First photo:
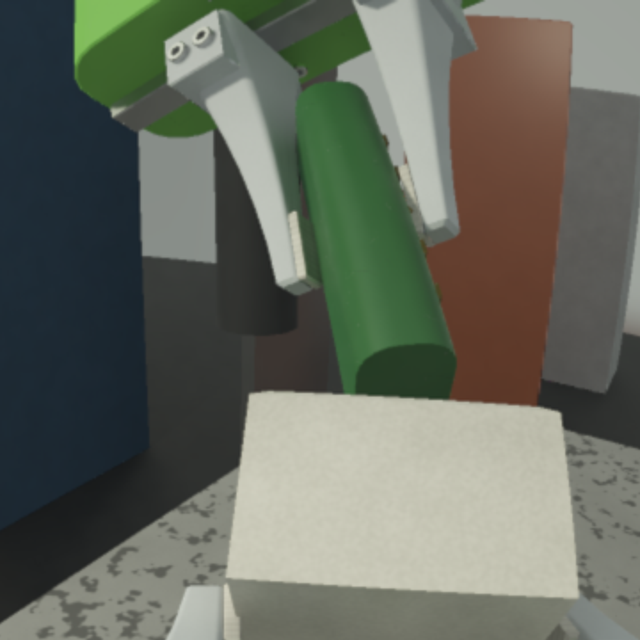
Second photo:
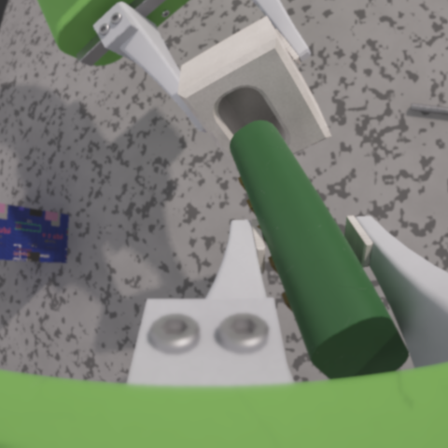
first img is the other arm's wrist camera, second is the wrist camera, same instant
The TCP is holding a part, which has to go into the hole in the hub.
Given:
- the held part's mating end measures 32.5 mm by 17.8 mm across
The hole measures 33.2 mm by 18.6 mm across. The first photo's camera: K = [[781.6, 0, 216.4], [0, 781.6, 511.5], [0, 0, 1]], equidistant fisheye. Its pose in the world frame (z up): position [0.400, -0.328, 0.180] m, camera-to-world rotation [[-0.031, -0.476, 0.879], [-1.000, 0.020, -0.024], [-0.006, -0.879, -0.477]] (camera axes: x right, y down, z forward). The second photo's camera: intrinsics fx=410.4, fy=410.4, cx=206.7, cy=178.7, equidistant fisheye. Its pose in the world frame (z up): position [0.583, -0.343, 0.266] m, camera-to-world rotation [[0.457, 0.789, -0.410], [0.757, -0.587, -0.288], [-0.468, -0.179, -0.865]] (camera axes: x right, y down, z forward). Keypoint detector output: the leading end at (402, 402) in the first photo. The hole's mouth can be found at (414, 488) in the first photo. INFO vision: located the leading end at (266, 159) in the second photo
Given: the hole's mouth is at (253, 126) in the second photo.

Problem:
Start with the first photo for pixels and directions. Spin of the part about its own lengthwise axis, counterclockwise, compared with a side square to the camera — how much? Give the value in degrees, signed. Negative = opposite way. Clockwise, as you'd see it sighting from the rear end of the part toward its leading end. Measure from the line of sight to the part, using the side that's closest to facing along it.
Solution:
13

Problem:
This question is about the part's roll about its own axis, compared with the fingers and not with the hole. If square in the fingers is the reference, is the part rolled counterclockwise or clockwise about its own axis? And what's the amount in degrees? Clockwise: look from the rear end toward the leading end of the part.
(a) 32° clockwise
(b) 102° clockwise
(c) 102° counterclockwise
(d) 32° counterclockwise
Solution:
d

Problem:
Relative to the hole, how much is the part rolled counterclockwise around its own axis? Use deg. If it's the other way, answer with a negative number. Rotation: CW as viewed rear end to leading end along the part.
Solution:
0

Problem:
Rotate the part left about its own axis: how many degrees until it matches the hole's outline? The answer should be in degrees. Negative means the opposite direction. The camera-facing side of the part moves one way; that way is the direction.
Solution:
0

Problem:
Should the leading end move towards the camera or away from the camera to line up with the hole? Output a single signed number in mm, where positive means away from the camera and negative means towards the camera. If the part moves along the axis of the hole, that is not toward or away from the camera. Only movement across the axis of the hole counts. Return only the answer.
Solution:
-3

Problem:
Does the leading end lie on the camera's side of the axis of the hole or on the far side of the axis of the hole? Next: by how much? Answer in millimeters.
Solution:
3 mm to the far side

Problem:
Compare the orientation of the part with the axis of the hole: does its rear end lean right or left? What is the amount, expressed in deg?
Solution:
10° left

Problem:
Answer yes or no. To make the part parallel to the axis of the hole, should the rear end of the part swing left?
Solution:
No
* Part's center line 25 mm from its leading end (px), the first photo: (377, 300)
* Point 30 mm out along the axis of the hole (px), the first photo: (412, 347)
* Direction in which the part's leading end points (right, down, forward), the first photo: [0.06, 0.88, -0.47]
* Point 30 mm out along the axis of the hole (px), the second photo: (261, 174)
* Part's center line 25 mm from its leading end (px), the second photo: (288, 200)
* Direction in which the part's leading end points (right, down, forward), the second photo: [-0.15, -0.54, 0.83]
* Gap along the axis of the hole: 20 mm
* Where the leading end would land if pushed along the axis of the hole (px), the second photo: (260, 130)
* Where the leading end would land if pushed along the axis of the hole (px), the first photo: (402, 497)
